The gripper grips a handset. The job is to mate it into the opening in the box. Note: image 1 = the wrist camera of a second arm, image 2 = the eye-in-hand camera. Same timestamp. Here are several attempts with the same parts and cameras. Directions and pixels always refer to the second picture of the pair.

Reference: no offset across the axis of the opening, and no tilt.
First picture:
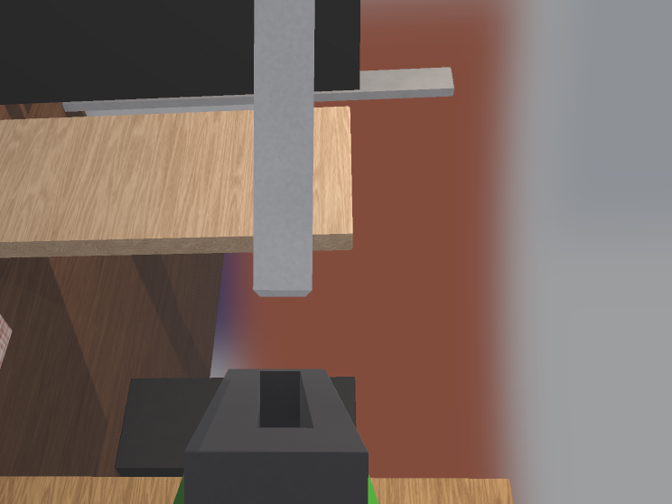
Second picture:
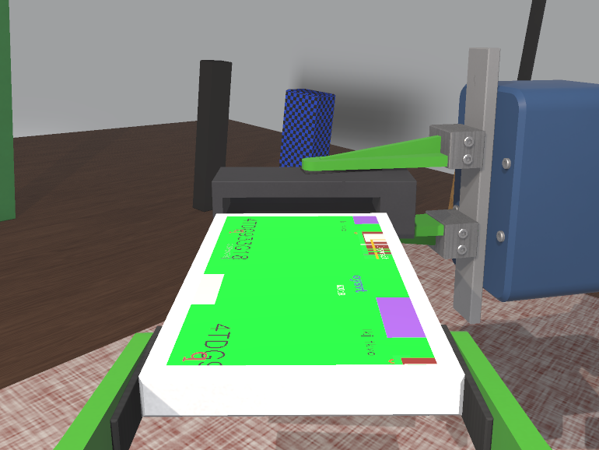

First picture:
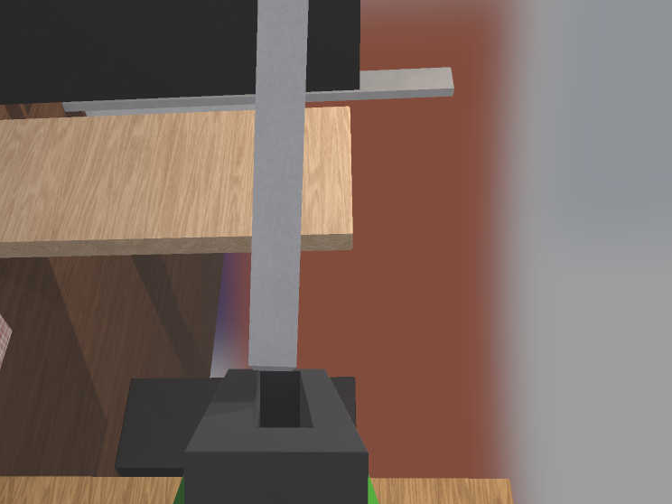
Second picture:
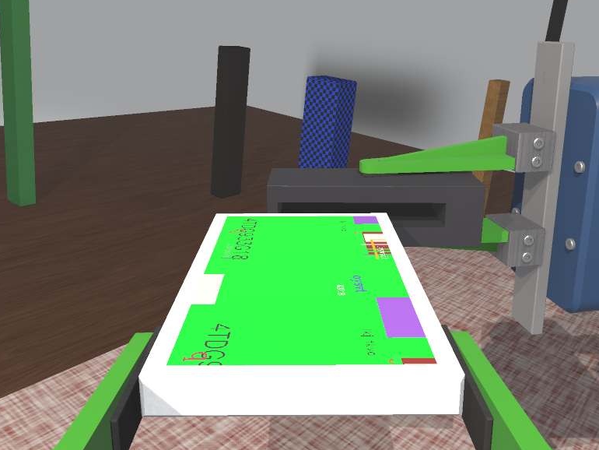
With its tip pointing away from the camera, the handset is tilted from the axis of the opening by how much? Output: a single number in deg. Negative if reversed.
1
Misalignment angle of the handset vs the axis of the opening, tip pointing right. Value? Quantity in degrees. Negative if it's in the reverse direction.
-2
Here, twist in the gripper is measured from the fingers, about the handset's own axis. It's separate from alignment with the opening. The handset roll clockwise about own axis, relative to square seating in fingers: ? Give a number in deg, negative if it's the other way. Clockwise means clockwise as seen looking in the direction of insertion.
0
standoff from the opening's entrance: 6.5 mm

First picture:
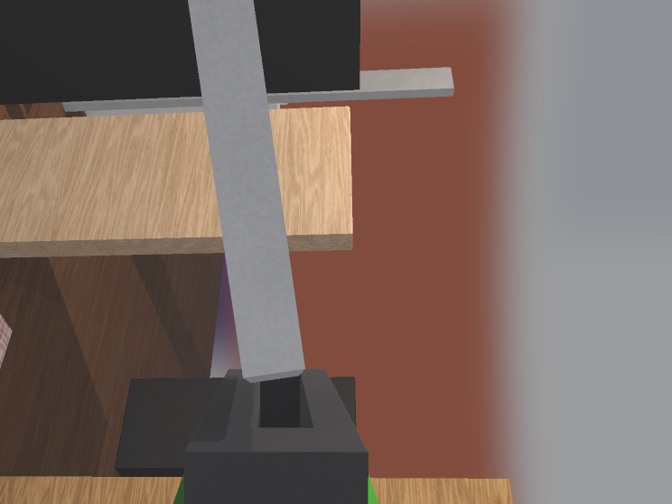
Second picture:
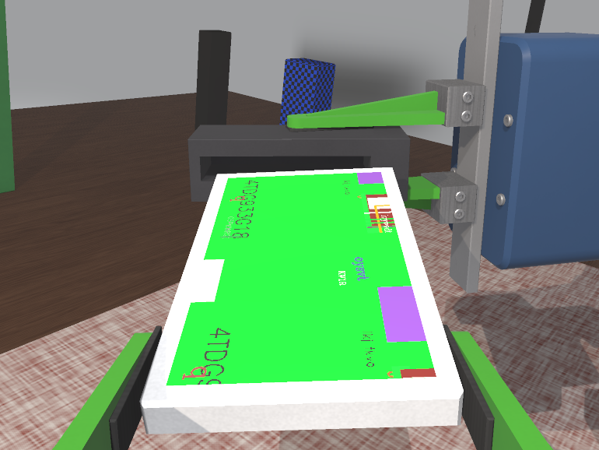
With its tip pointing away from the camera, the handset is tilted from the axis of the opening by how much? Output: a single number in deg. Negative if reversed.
-8
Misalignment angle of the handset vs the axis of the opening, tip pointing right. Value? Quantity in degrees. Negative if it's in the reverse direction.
0
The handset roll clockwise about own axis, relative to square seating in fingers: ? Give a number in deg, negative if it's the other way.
-3
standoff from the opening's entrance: 8.1 mm
